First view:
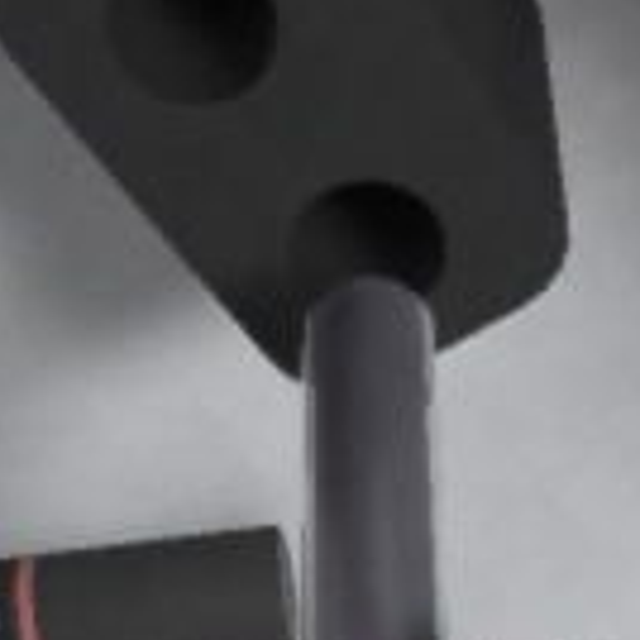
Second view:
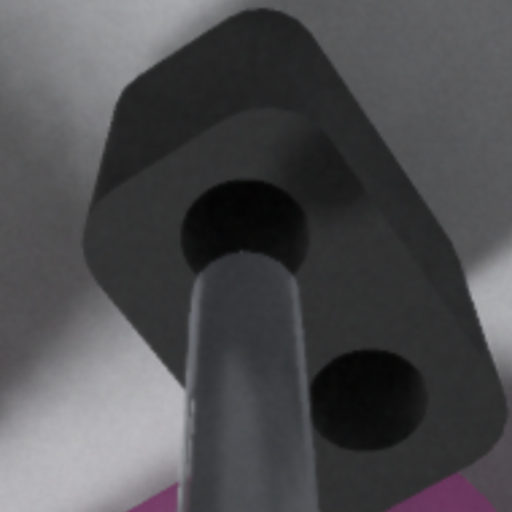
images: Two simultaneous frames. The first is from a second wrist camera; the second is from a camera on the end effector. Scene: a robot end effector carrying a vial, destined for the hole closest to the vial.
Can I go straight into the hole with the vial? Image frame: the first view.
Yes. It's lined up and straight, so push it straight in.
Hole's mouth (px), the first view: (367, 251)
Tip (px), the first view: (368, 326)
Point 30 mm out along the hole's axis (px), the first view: (371, 489)
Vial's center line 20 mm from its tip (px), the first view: (372, 492)
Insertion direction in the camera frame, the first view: [-0.01, -0.73, 0.68]
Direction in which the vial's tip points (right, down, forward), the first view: [-0.01, -0.73, 0.68]
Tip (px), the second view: (245, 295)
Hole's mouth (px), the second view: (245, 238)
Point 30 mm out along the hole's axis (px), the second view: (247, 408)
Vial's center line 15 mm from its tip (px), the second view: (246, 384)
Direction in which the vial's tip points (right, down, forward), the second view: [-0.03, -0.40, 0.91]
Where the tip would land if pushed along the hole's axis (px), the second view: (245, 242)
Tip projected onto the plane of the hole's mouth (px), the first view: (367, 246)
